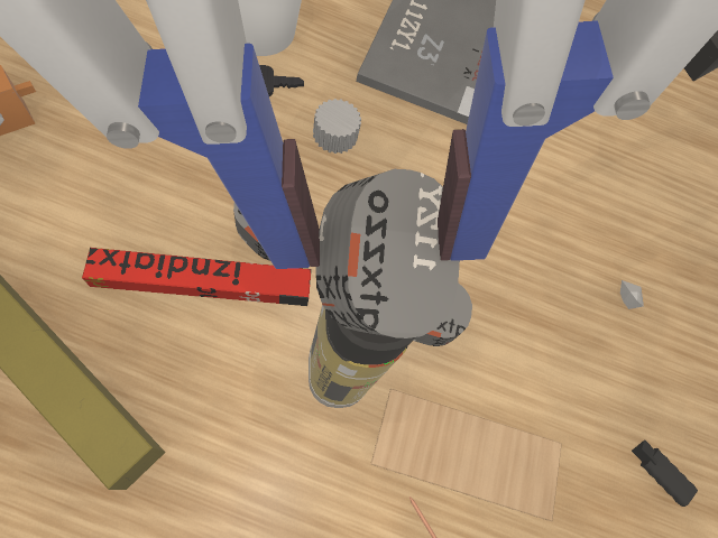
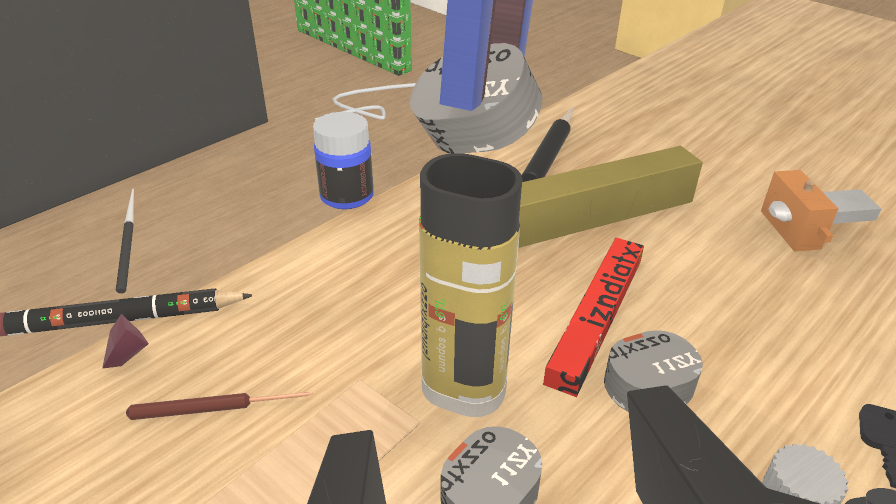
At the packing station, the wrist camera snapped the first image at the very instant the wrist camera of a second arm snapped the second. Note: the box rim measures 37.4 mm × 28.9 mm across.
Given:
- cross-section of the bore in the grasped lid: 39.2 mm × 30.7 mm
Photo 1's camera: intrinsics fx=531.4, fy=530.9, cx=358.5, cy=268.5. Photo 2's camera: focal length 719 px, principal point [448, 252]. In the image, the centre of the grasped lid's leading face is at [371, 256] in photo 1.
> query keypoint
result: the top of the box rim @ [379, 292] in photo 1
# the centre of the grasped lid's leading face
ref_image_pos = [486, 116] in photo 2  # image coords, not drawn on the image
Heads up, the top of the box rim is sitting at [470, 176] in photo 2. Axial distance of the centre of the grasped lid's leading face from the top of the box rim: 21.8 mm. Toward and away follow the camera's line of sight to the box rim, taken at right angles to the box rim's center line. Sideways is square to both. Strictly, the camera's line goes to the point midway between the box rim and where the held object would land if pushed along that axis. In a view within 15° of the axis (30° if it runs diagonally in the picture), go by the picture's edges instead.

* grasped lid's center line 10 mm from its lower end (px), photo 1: [391, 254]
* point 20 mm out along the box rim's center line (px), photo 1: [392, 268]
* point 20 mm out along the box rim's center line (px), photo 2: [472, 127]
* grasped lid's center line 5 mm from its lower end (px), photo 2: [480, 106]
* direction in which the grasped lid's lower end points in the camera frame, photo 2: [0.44, 0.55, 0.71]
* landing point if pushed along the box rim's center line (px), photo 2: [483, 169]
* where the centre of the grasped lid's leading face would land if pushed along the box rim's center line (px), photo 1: [359, 283]

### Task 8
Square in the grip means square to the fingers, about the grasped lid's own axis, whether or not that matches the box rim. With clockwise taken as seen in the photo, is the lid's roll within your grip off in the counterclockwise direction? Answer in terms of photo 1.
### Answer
No

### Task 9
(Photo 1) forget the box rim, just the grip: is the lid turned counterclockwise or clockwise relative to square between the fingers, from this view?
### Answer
clockwise

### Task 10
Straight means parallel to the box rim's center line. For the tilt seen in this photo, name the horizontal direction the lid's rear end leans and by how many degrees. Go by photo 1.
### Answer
Right, 28°

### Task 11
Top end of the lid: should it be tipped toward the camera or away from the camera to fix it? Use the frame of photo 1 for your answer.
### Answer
away

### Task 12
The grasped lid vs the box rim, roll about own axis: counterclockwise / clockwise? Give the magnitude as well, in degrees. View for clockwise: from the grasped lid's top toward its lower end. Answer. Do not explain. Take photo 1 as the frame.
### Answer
0°

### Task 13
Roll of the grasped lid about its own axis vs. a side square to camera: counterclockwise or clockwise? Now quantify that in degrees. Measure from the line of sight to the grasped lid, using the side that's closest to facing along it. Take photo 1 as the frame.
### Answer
clockwise, 10°

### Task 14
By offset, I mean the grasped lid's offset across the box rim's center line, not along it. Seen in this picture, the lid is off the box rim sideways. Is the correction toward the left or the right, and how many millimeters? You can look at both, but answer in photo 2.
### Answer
Toward the left, 4.6 mm

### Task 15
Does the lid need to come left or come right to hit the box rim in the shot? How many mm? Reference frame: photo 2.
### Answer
Left, 4.6 mm
